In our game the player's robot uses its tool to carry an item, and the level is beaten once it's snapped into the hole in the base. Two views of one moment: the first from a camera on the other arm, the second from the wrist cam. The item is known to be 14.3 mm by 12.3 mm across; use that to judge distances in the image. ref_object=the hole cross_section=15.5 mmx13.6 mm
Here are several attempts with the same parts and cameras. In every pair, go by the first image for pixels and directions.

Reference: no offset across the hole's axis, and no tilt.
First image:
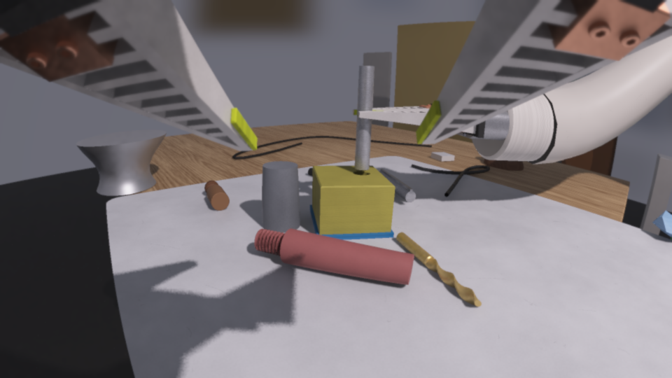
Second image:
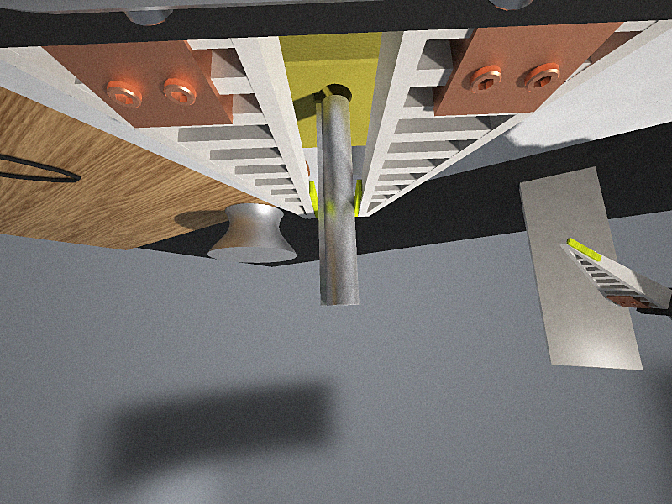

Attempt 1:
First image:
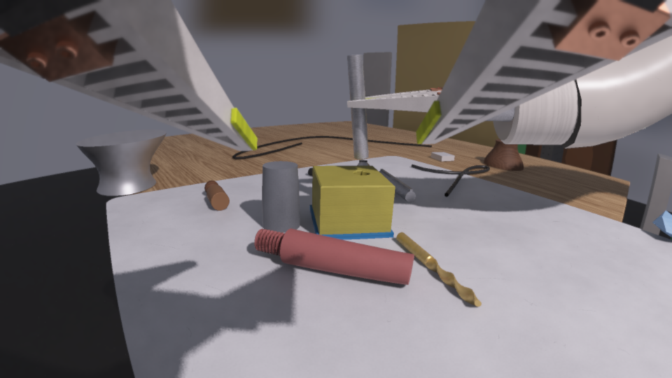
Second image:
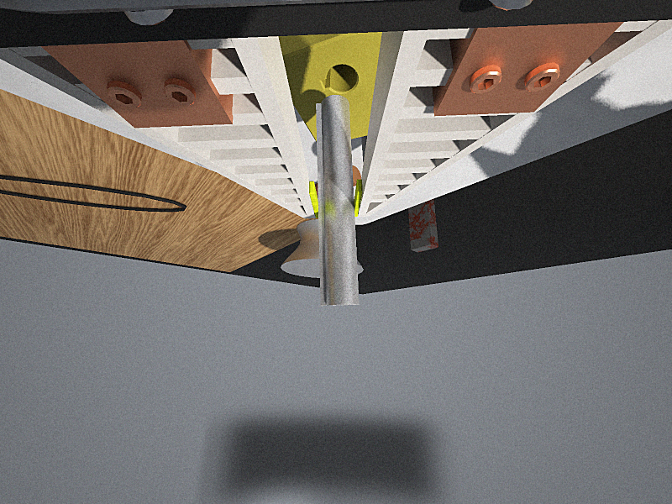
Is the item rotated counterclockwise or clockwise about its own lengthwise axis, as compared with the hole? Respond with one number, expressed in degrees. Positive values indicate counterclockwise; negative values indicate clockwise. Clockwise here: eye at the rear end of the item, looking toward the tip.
-18
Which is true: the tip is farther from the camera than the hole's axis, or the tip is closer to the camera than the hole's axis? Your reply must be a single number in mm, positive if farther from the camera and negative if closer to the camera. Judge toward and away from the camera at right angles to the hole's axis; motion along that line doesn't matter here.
+2.8
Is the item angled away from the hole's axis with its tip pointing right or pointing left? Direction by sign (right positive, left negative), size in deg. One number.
+6
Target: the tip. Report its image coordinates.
(361, 157)
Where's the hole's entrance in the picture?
(361, 173)
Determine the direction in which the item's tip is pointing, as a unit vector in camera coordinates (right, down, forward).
[0.08, 0.94, 0.33]

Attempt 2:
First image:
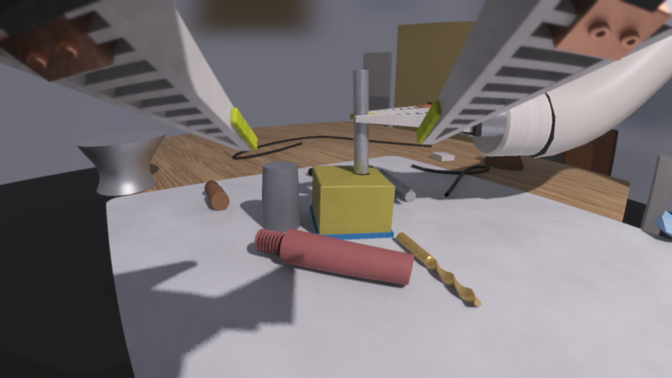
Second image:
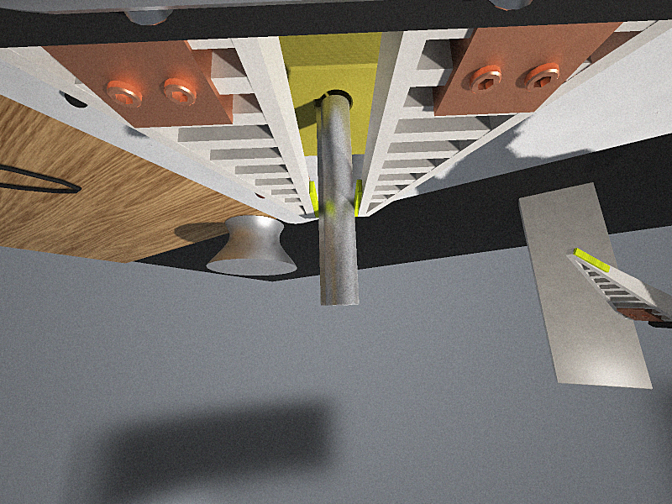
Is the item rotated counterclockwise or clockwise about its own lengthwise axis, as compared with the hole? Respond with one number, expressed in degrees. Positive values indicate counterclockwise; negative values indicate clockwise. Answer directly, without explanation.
+18
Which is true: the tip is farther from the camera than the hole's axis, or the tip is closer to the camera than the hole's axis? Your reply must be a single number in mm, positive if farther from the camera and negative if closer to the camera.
+0.2
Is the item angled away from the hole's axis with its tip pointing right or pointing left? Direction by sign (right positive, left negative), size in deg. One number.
+3
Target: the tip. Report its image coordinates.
(361, 172)
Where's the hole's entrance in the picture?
(361, 173)
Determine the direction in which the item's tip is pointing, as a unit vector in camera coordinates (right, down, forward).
[0.02, 0.95, 0.31]
